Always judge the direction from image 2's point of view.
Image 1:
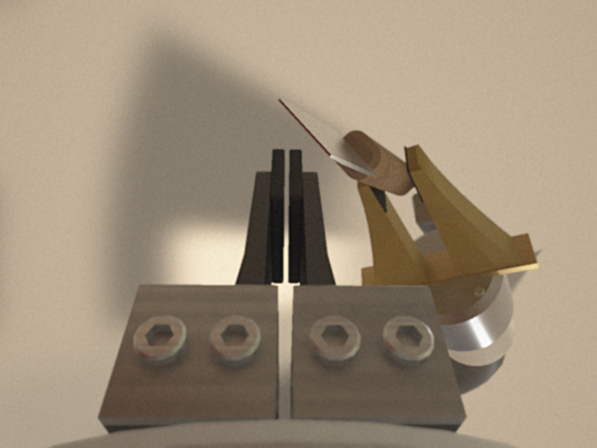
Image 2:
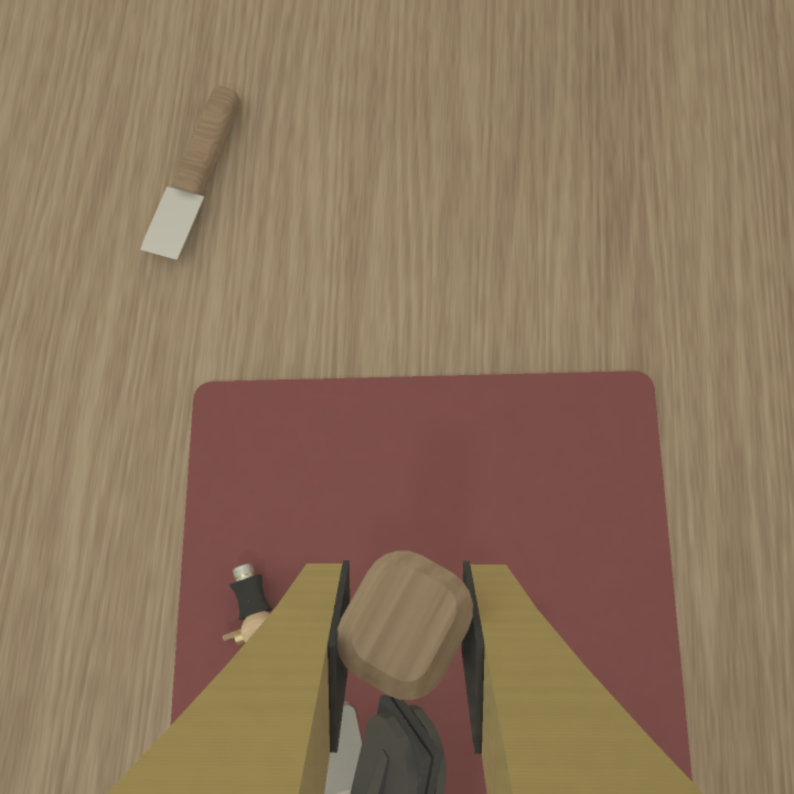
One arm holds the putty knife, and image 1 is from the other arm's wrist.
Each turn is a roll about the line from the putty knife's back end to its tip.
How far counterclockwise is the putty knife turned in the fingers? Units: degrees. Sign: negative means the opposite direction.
-29
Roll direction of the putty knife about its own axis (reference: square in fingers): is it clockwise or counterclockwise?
clockwise
